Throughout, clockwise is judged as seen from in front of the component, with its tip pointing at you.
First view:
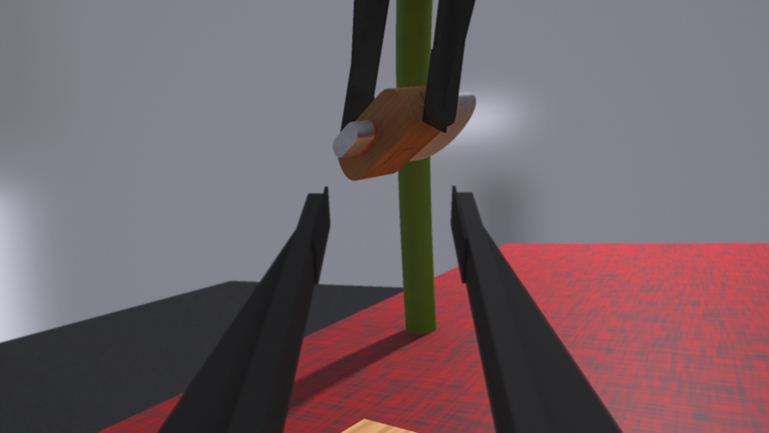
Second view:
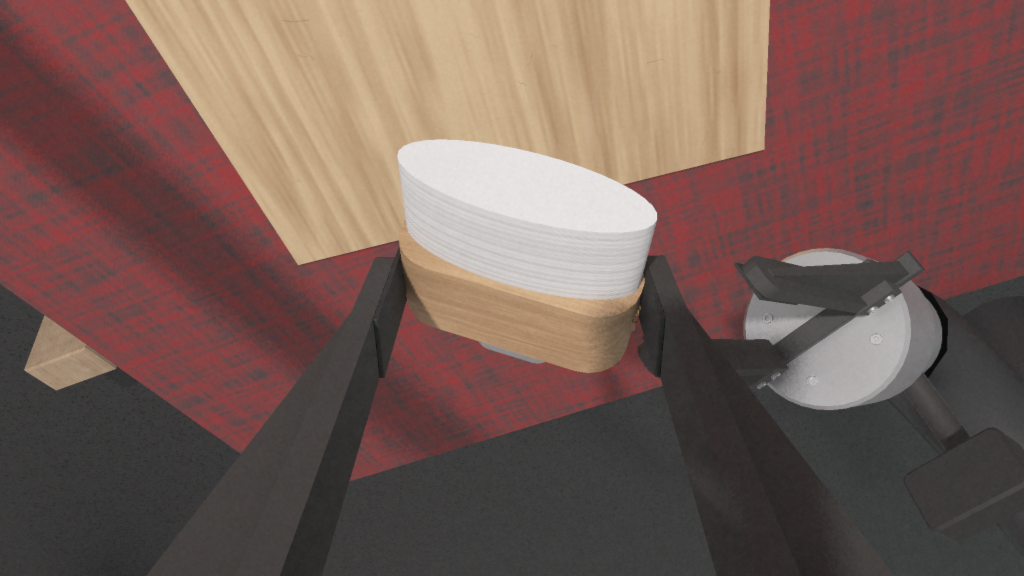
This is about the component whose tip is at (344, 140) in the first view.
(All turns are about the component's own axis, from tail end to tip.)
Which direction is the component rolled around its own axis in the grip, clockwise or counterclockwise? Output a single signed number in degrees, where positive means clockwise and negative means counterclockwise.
-19
